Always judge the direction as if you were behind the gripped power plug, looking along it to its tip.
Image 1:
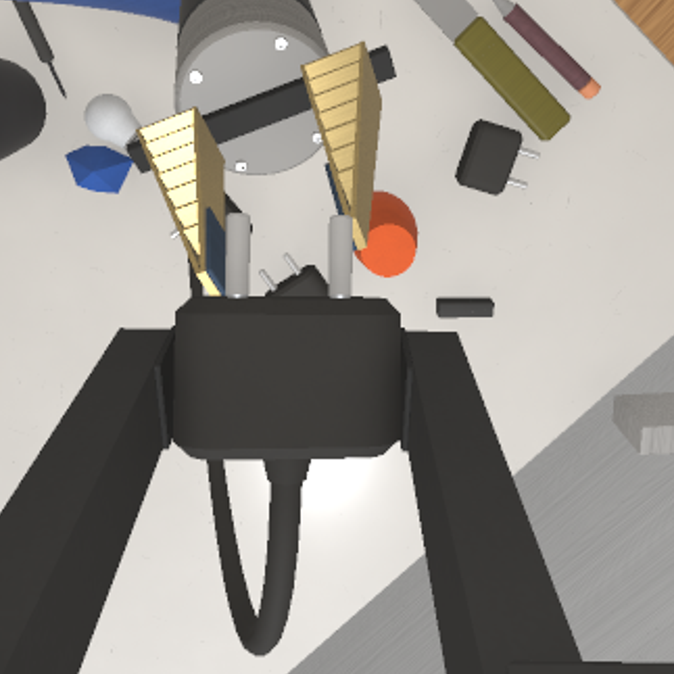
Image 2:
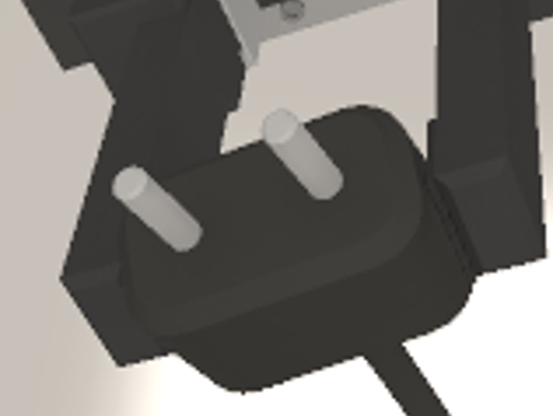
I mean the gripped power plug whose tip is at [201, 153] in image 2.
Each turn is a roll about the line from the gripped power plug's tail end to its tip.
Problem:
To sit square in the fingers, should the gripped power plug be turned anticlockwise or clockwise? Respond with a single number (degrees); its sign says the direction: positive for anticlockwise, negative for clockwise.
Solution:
5

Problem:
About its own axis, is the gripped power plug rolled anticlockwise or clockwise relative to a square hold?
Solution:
clockwise
